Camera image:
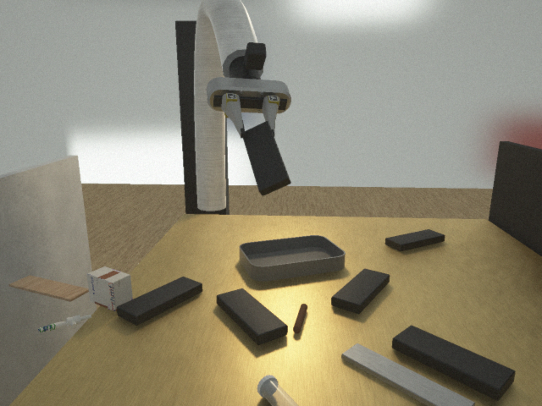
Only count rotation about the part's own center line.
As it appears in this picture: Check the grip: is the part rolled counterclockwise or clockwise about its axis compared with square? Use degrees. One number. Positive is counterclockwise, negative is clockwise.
+31
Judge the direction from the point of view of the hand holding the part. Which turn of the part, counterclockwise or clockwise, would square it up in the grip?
Counterclockwise
